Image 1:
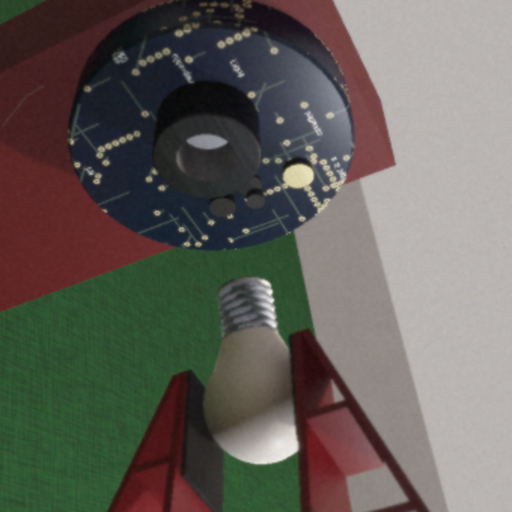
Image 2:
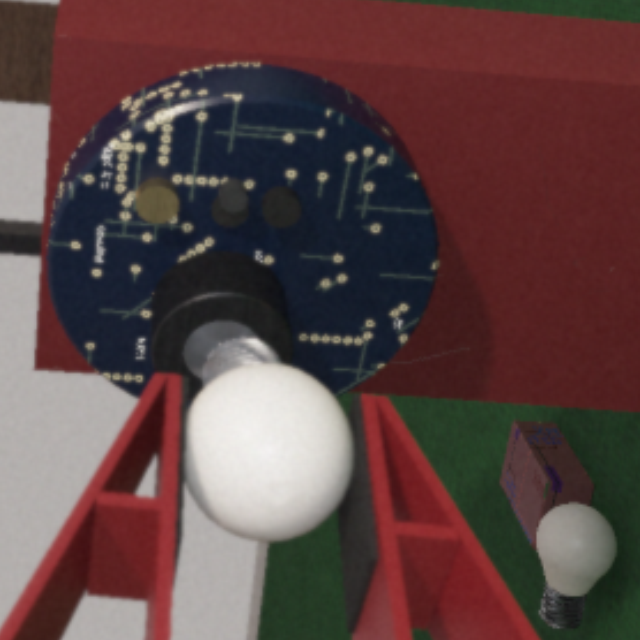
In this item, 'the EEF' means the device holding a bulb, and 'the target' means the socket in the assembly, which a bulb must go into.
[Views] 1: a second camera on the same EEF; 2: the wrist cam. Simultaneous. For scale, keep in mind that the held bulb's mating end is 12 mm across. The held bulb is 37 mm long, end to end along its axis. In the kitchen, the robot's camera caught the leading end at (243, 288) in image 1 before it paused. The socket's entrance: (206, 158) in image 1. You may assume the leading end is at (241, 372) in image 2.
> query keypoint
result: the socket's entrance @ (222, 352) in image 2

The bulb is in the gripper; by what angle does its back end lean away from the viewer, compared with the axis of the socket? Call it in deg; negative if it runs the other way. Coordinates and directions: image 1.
15
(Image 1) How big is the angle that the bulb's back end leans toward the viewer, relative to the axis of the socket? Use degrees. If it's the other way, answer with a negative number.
-15
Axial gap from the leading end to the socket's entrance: 26.2 mm
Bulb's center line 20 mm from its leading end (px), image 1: (255, 377)
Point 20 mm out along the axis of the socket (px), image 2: (229, 431)
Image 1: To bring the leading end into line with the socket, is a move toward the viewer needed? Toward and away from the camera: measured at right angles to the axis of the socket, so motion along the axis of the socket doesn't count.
Yes
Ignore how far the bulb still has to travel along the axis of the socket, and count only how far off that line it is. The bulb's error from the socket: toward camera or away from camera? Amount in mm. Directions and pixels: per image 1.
Away from camera, 14.5 mm.
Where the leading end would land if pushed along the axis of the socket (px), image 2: (230, 271)
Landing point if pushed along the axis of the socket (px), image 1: (242, 206)
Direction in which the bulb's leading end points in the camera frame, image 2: [-0.06, -0.23, 0.97]
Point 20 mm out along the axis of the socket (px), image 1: (204, 219)
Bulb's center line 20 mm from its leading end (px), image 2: (260, 431)
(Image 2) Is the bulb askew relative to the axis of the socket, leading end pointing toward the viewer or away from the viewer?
Away
